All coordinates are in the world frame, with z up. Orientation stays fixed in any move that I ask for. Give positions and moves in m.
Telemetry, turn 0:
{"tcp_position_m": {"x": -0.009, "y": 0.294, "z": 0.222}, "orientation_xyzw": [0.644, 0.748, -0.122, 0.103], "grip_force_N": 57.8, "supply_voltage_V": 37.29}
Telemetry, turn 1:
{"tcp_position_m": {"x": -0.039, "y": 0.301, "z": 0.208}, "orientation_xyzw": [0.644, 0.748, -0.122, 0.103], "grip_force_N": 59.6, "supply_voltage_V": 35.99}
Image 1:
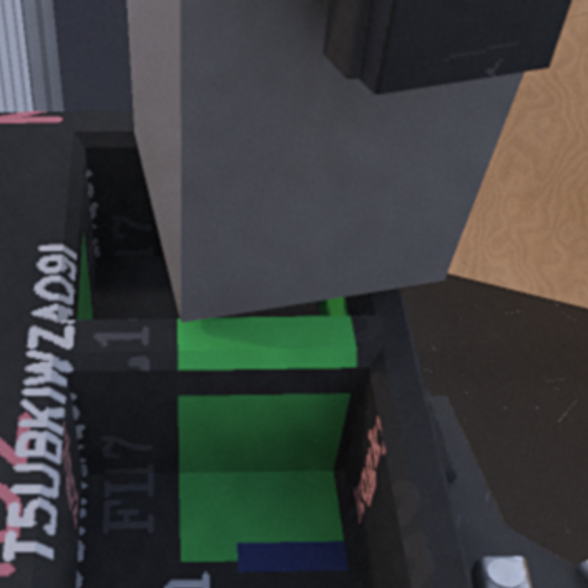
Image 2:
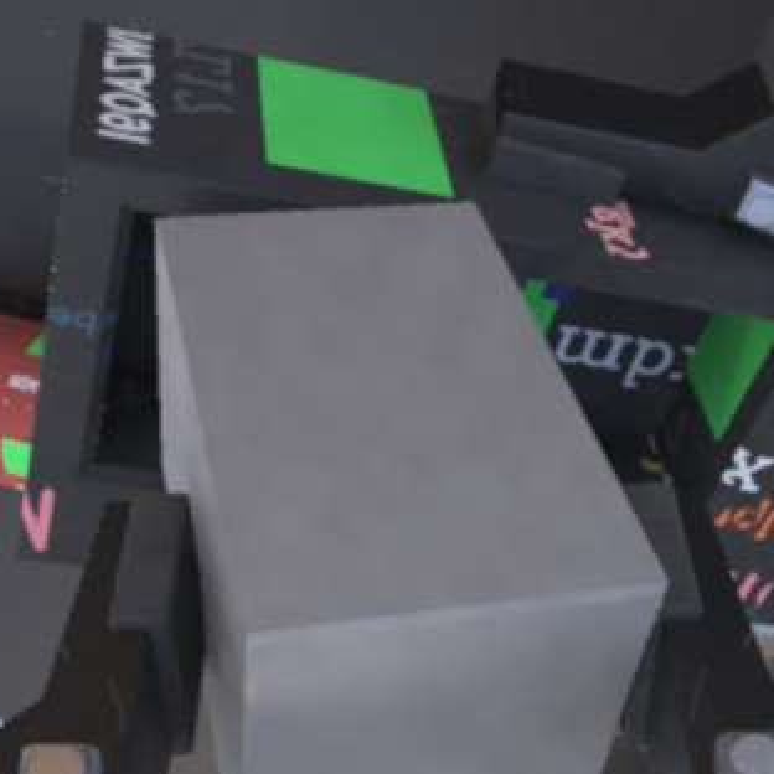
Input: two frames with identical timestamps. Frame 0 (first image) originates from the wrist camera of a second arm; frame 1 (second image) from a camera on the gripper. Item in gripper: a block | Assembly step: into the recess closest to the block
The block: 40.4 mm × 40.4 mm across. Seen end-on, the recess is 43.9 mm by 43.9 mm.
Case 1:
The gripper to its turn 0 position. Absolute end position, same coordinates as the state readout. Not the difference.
{"x": -0.009, "y": 0.294, "z": 0.222}

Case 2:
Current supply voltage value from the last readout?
35.99 V
